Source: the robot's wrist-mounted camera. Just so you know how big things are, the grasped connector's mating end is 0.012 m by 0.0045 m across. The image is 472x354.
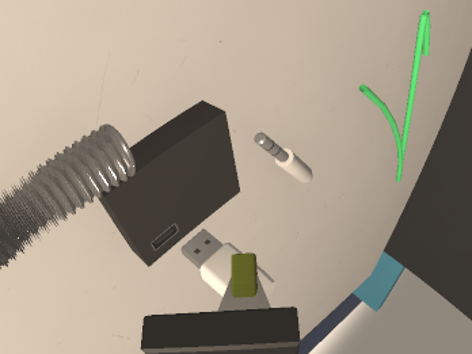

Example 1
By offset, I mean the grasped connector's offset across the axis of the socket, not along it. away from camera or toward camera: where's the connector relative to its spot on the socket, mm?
toward camera, 7.7 mm
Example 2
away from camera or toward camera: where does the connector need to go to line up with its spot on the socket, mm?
away from camera, 7.7 mm
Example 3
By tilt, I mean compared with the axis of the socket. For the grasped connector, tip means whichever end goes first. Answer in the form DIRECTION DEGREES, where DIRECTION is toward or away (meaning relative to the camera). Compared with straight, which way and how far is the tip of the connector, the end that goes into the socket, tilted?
toward 7
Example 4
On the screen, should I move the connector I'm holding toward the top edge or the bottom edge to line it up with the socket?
bottom
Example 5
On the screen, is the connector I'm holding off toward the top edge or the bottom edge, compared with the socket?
top
